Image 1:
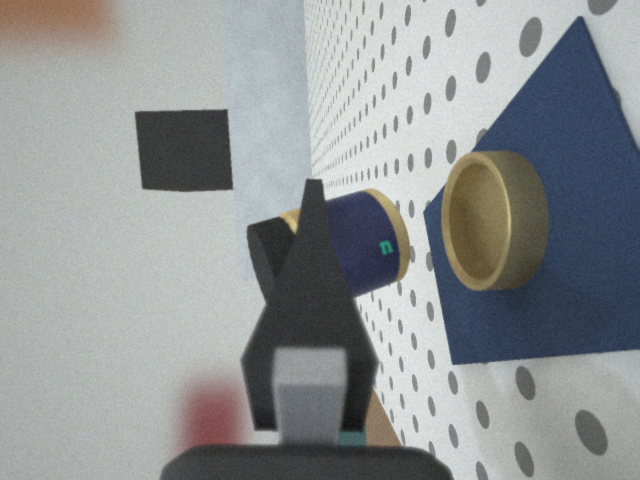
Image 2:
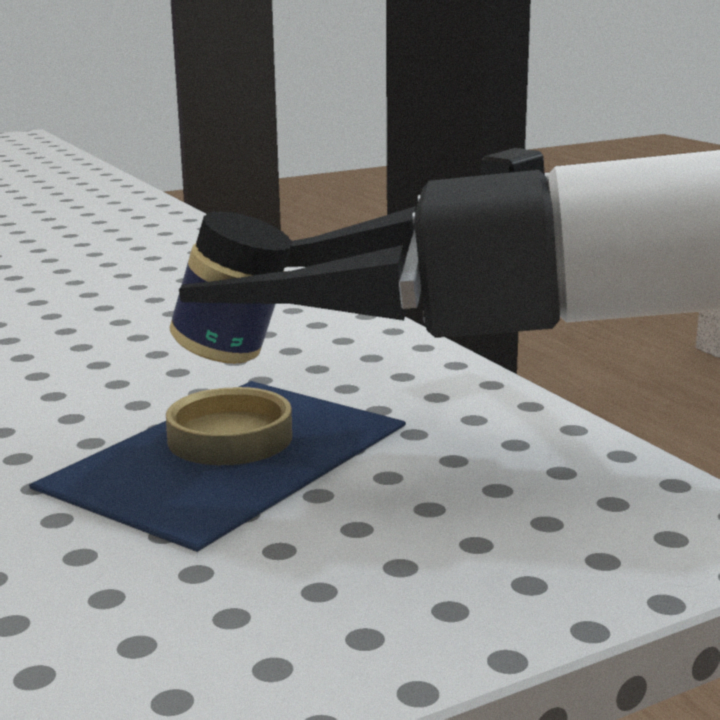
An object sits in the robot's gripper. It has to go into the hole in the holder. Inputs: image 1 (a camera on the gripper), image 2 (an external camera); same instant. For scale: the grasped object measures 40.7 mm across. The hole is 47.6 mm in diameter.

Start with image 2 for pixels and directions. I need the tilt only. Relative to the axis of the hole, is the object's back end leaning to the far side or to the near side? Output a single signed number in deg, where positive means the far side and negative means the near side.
-6
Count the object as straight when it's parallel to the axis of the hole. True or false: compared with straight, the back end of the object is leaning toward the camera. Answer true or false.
true
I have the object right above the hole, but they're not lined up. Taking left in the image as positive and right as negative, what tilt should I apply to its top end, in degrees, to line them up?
18°
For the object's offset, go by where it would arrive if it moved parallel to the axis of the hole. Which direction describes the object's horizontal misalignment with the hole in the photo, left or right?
Left
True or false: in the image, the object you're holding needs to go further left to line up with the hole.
False
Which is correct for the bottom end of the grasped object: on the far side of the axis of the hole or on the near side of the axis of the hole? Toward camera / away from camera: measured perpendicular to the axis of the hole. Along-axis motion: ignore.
Near side
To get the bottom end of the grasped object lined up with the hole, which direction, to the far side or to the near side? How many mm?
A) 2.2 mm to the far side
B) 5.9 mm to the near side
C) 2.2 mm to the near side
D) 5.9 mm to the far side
D
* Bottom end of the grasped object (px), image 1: [383, 234]
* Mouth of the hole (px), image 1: [469, 222]
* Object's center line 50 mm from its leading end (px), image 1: [272, 271]
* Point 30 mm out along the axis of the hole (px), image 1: [398, 225]
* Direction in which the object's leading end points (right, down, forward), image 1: [0.90, -0.29, 0.32]
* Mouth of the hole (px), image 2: [228, 409]
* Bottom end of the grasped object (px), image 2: [213, 342]
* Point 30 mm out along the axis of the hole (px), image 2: [225, 347]
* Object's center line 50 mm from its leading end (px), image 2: [245, 238]
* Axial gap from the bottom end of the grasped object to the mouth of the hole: 34.2 mm
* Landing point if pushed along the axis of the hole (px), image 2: [218, 415]
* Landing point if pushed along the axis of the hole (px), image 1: [461, 229]
